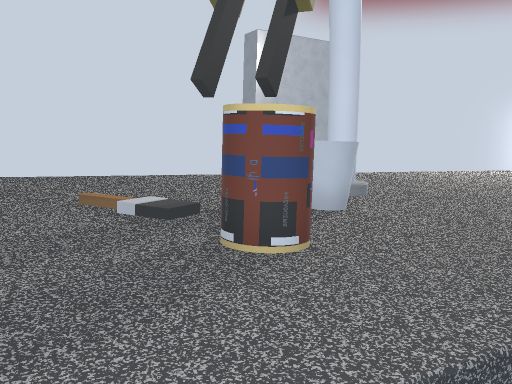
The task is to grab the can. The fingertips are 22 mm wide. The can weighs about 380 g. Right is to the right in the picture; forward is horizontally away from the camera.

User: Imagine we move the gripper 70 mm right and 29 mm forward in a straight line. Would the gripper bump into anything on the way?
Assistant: No.
